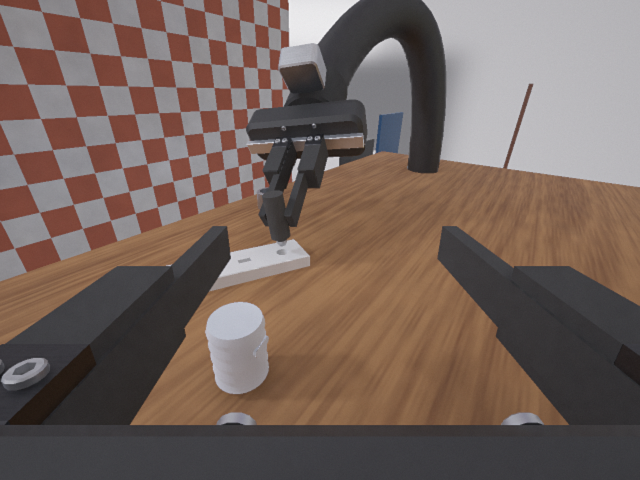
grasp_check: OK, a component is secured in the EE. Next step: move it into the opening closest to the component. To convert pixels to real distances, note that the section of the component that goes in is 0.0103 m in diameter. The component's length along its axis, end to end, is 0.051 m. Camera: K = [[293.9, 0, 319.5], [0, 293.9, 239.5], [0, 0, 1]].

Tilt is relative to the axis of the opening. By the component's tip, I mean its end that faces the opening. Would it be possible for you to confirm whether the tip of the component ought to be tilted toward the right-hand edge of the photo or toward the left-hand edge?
It ought to be tilted toward the left-hand edge.

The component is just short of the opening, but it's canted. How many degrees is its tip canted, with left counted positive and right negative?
-8°
